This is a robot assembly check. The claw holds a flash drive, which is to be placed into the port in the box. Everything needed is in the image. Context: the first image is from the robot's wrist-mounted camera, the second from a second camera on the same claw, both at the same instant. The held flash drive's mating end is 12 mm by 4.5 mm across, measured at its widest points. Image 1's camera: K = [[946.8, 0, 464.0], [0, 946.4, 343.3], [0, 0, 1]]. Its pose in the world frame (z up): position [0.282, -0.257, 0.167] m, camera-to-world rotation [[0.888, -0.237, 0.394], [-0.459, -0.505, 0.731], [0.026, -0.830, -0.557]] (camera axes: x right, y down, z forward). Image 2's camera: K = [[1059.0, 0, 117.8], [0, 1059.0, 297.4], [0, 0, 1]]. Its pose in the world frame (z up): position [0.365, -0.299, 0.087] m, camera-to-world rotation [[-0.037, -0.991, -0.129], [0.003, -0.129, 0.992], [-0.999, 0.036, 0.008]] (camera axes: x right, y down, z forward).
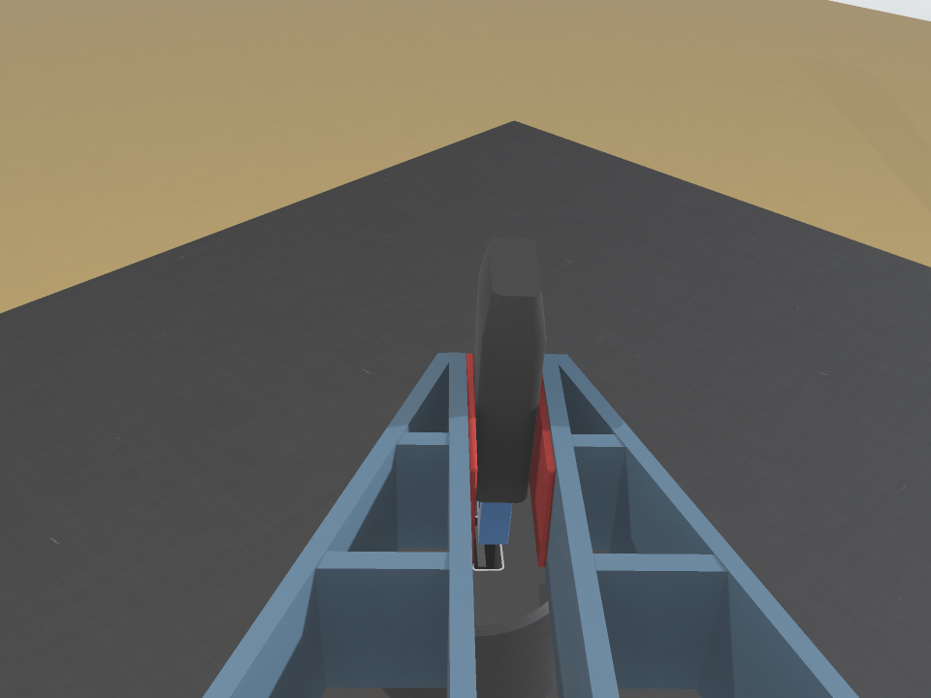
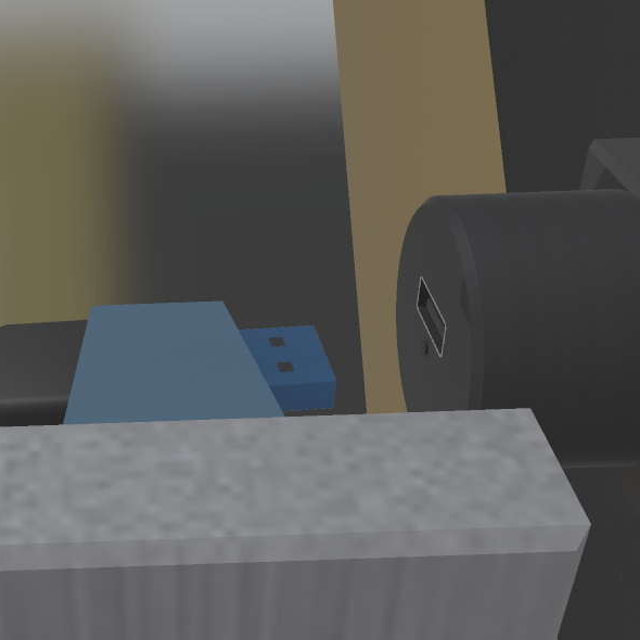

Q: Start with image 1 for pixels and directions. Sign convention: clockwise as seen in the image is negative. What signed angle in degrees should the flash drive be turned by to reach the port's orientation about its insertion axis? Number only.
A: 2.1
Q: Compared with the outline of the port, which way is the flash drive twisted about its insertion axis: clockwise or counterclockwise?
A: It's twisted clockwise.
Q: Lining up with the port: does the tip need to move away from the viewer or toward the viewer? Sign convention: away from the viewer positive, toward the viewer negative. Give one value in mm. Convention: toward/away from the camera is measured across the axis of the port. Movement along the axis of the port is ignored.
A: +10.0
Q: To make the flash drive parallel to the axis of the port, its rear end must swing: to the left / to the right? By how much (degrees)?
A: left, 1.3°
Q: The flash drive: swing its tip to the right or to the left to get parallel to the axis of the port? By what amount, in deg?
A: right, 1.3°
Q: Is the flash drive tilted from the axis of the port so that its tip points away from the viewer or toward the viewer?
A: away
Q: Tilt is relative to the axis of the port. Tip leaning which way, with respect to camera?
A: Away from the camera.
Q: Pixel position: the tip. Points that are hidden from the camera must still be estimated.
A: (491, 515)
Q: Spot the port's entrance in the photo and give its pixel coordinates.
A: (485, 542)
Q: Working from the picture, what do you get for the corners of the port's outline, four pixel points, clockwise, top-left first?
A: (469, 517), (496, 517), (502, 568), (473, 569)
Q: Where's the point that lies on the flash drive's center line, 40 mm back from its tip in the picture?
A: (510, 306)
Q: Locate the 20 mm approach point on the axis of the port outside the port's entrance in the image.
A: (490, 454)
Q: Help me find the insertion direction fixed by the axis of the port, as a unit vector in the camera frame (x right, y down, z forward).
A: [-0.03, 0.83, 0.56]
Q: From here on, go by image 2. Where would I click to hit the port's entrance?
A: (430, 315)
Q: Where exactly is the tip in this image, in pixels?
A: (323, 365)
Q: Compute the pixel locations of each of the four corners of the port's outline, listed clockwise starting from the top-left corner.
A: (421, 277), (445, 325), (441, 356), (417, 306)
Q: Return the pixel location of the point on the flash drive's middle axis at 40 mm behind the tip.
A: (10, 386)
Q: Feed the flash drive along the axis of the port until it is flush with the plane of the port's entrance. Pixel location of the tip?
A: (451, 360)
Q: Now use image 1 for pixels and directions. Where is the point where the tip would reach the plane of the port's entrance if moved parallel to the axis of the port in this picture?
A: (487, 586)
